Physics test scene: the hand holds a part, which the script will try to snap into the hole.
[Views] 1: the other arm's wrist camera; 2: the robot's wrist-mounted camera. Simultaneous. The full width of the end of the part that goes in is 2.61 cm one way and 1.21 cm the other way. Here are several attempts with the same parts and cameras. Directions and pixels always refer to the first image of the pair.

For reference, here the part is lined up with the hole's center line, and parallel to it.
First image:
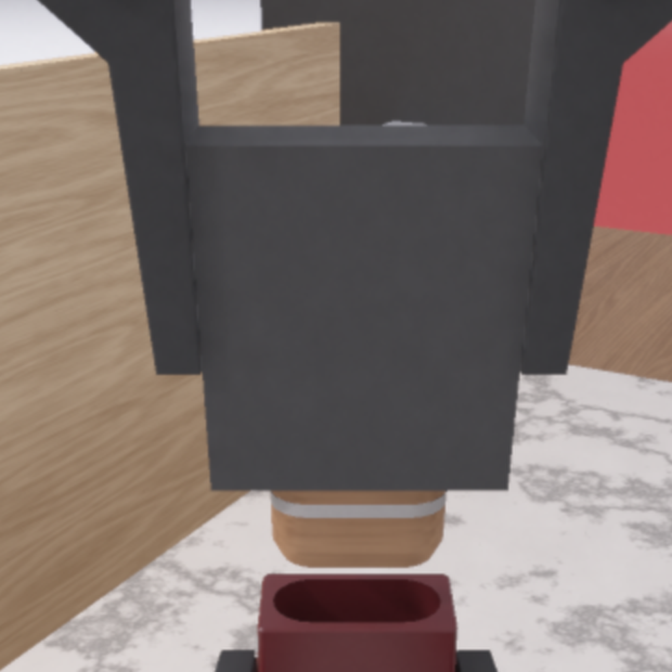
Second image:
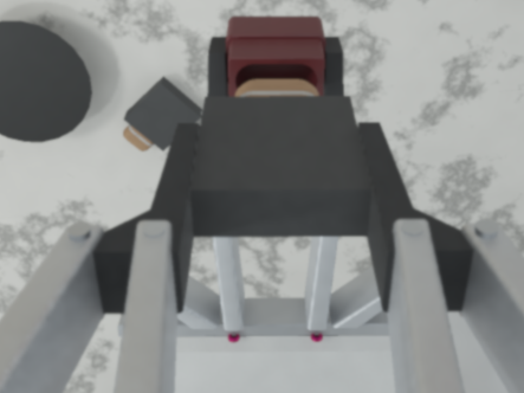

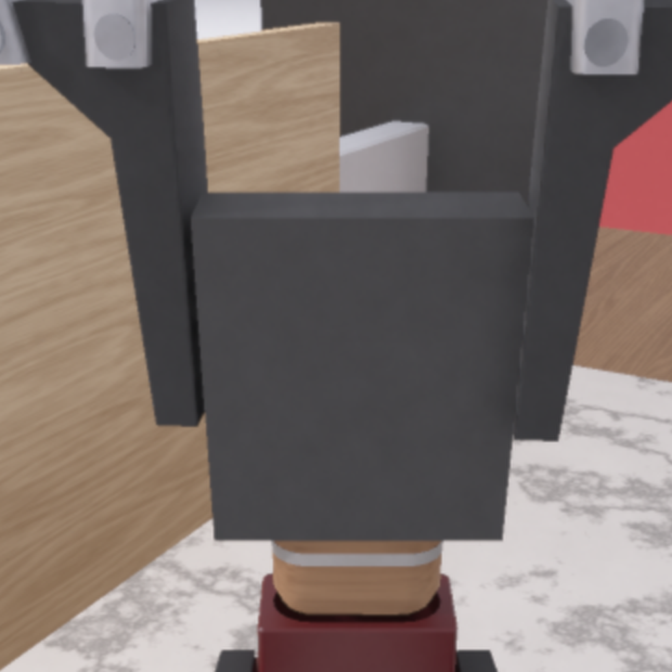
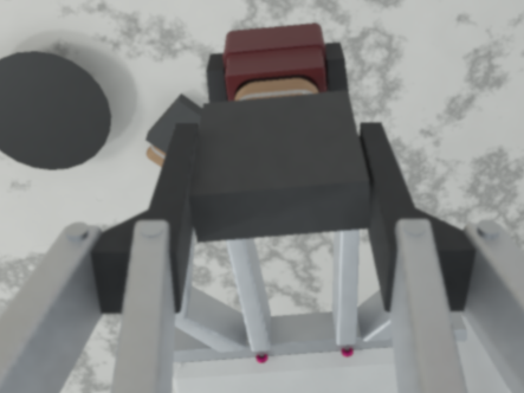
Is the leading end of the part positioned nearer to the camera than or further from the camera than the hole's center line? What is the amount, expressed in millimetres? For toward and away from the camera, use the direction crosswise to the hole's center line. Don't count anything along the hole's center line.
0 mm
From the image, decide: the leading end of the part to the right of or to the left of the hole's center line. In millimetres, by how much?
0 mm
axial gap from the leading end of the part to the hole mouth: 1 mm

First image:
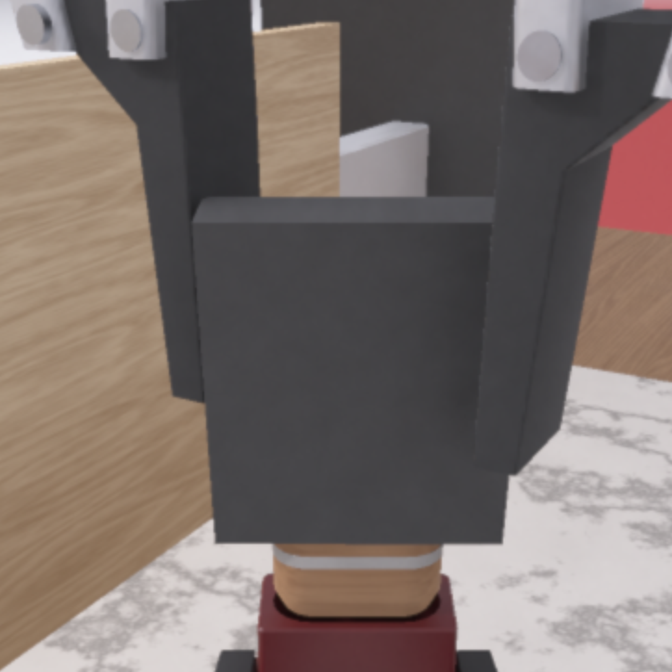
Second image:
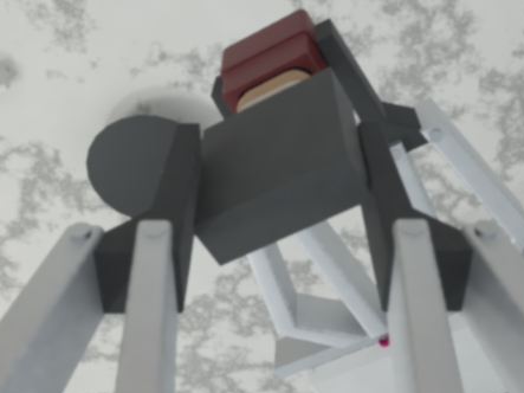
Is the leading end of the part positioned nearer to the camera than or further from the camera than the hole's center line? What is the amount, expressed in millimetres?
0 mm
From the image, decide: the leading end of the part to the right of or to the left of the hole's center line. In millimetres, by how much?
0 mm
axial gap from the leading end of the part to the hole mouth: 0 mm

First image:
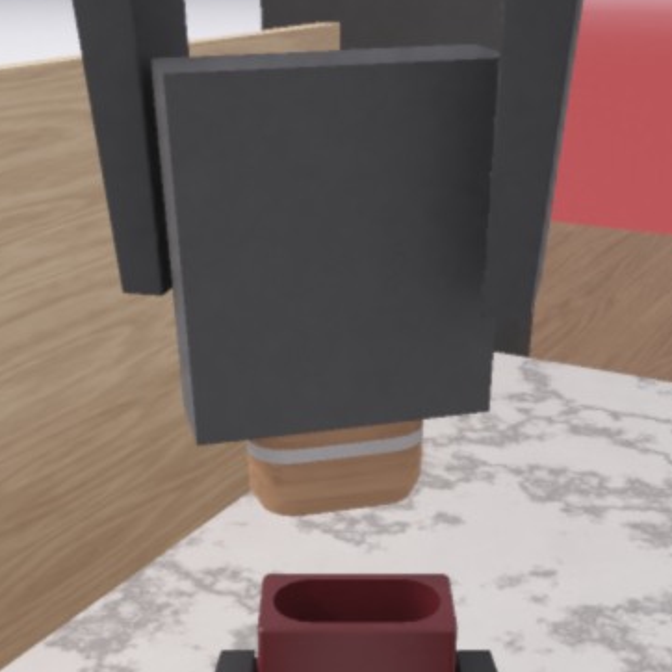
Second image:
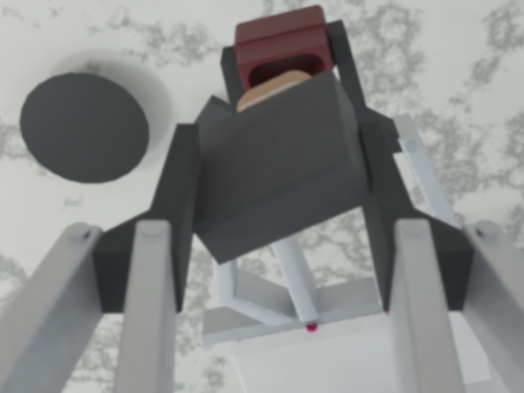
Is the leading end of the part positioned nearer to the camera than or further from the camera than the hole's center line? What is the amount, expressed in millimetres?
3 mm further
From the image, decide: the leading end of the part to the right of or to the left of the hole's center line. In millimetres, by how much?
3 mm left
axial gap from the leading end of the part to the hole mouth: 17 mm

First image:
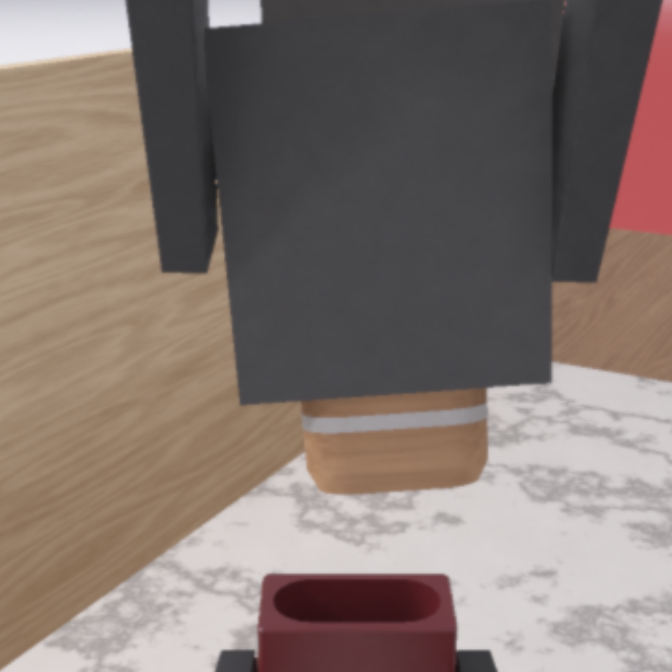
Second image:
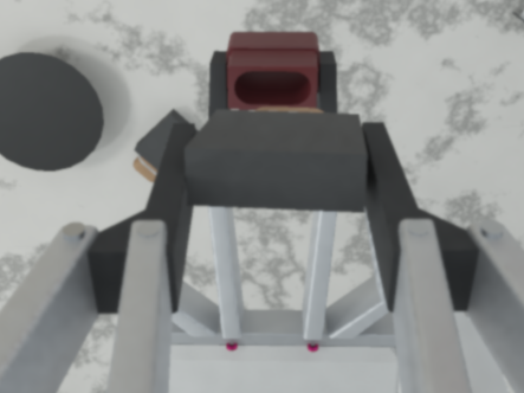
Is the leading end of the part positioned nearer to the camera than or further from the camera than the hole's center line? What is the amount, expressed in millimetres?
3 mm nearer
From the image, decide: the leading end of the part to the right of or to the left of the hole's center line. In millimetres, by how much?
6 mm right
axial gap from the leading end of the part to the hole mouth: 22 mm

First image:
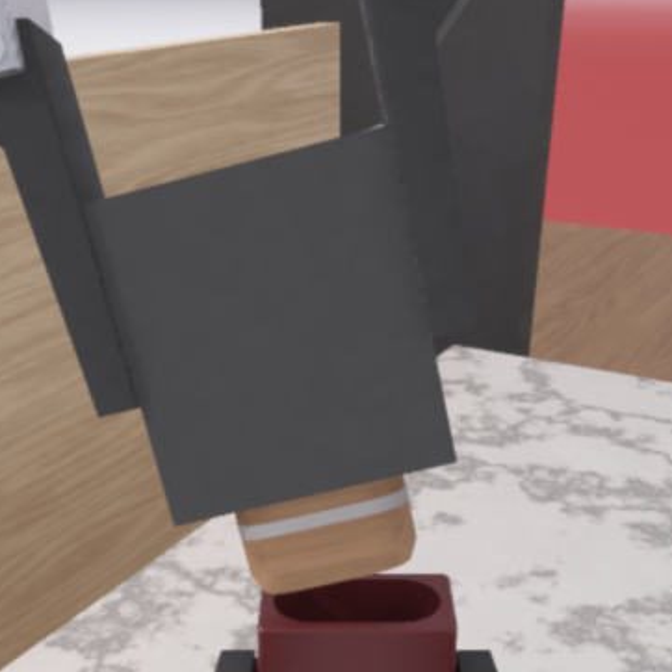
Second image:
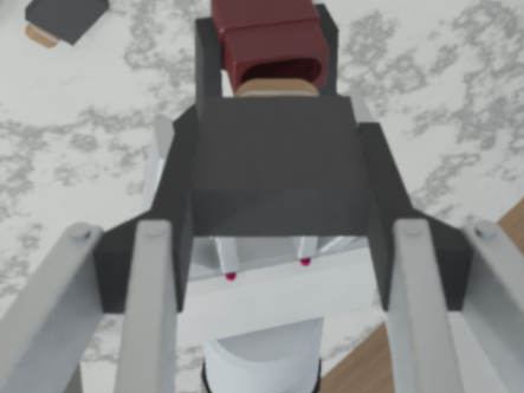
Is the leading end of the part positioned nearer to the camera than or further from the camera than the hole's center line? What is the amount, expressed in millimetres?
2 mm nearer
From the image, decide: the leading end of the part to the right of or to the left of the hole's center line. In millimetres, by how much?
3 mm left
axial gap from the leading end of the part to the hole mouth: 6 mm
